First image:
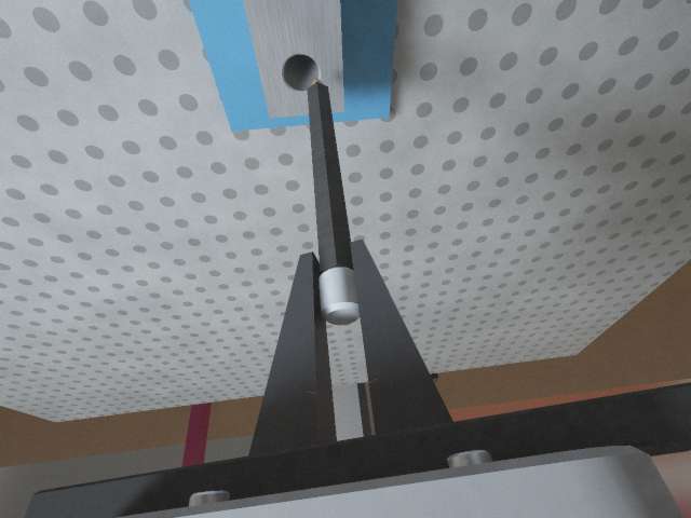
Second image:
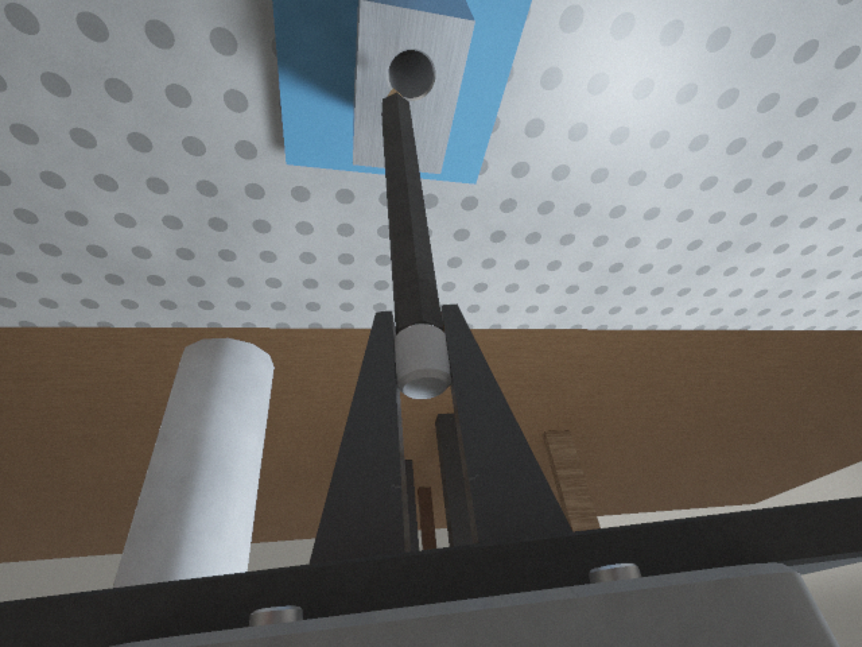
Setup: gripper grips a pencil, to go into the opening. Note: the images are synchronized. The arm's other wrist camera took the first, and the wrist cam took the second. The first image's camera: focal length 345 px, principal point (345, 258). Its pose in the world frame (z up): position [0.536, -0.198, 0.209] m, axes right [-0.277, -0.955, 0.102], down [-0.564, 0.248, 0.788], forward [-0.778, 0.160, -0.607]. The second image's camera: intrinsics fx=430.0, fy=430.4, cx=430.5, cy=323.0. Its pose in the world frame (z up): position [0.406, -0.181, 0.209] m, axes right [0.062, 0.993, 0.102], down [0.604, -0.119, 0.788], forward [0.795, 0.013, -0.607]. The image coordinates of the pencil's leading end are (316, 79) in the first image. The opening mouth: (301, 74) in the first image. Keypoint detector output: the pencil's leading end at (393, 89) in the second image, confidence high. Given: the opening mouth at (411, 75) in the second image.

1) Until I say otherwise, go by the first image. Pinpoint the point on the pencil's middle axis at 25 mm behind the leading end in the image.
(320, 111)
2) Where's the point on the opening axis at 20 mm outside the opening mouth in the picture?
(302, 97)
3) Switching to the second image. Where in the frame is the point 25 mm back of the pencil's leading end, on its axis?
(397, 129)
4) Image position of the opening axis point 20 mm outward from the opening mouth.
(415, 104)
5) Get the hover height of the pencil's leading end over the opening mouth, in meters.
0.009
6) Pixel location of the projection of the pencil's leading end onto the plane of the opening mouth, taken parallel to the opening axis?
(391, 77)
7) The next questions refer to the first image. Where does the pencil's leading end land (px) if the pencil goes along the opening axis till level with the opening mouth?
(315, 69)
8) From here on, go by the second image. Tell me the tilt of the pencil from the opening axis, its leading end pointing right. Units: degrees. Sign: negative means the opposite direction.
0
